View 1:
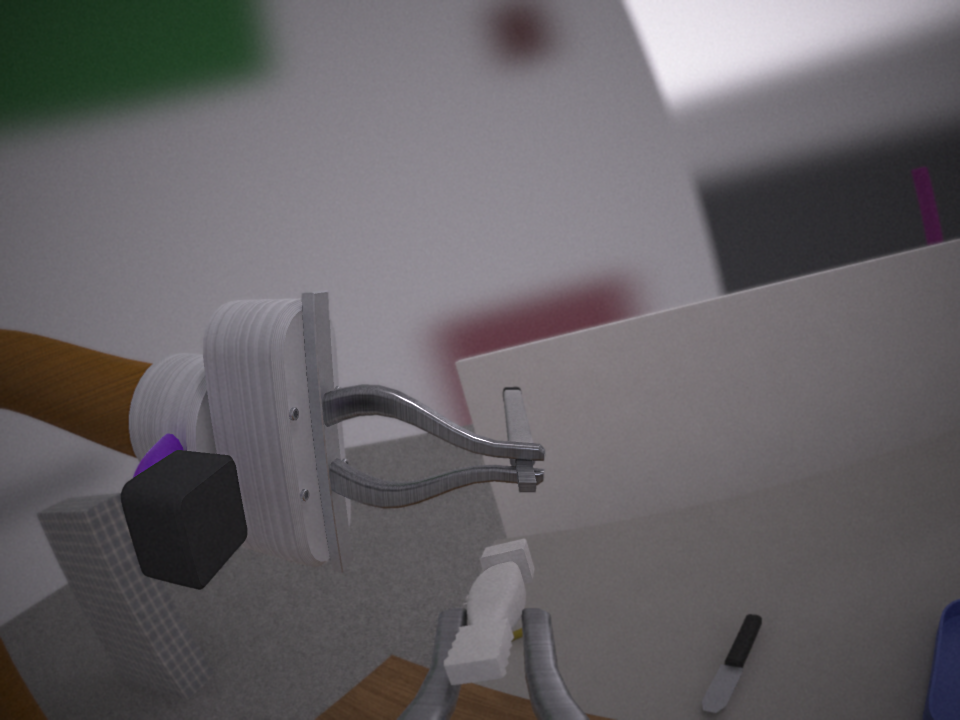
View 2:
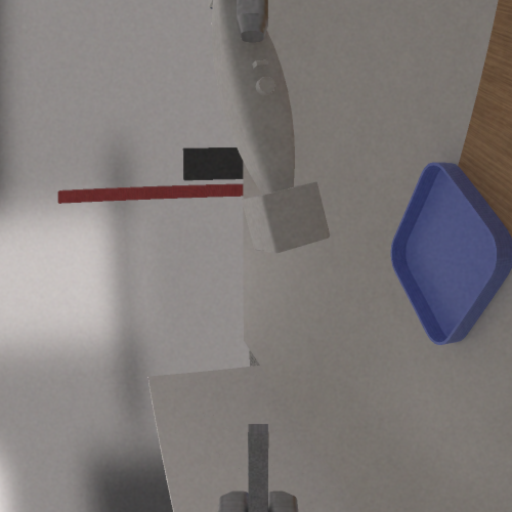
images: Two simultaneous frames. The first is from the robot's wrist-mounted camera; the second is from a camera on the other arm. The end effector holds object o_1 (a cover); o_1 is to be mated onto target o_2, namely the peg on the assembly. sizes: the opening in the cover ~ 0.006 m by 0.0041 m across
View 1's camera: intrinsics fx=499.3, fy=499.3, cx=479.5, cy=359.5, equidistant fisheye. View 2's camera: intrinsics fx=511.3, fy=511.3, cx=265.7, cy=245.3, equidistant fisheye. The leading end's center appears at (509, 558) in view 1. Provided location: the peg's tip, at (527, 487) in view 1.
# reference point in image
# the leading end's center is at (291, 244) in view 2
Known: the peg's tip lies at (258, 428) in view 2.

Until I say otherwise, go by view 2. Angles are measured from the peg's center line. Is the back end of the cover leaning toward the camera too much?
Yes
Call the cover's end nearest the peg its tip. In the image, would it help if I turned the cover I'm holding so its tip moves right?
No
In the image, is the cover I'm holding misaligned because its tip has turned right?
Yes
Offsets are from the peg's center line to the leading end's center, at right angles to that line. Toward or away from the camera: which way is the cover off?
Toward the camera
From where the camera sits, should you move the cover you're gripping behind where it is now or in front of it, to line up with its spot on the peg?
Behind
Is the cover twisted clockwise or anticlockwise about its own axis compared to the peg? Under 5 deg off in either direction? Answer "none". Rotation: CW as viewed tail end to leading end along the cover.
Anticlockwise
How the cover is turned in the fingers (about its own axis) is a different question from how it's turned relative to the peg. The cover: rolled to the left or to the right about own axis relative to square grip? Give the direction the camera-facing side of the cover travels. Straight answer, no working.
Right
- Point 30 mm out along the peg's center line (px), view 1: (535, 535)
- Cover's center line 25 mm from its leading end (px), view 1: (498, 595)
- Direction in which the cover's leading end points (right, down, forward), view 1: [0.16, 0.05, 0.99]
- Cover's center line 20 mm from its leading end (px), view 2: (260, 124)
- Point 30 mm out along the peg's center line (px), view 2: (259, 264)
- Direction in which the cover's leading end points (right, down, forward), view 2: [0.24, 0.96, 0.12]
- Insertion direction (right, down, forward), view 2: [-0.01, 1.00, -0.03]
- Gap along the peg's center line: 33.3 mm
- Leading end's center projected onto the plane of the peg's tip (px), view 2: (288, 441)
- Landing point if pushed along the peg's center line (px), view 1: (505, 501)
